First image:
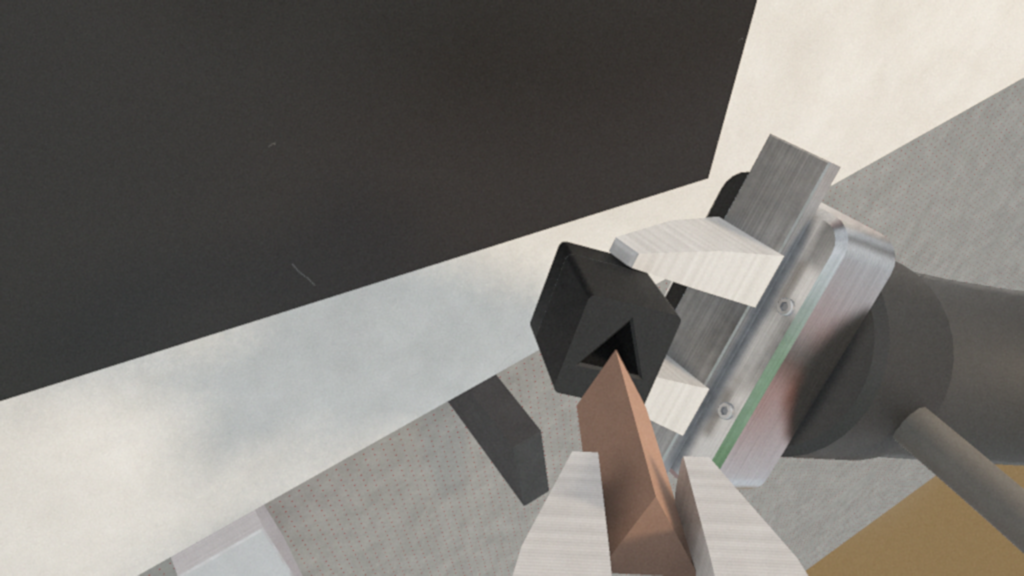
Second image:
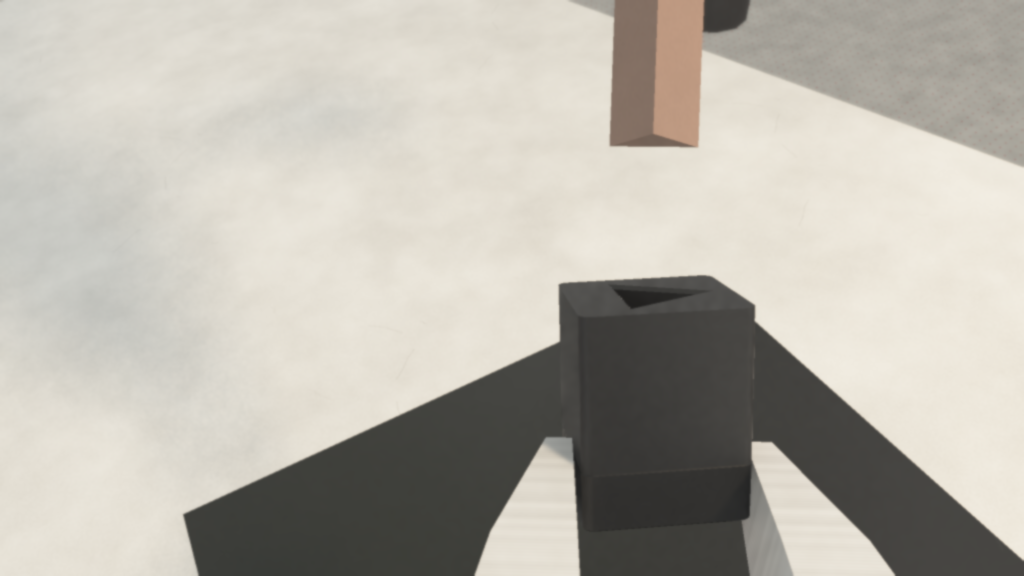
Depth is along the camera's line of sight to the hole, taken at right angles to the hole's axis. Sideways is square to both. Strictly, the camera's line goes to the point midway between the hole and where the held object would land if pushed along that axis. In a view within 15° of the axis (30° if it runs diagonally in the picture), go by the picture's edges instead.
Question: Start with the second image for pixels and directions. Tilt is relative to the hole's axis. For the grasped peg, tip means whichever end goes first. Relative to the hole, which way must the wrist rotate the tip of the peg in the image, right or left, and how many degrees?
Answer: Right, 2.1 degrees
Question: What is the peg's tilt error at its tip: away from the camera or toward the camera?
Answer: The tip is off by 13.0° toward the camera.
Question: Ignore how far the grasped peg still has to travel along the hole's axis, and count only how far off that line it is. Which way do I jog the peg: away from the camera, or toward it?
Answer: toward
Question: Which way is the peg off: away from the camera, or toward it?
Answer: away
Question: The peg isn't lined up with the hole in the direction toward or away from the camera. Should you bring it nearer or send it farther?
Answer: Nearer
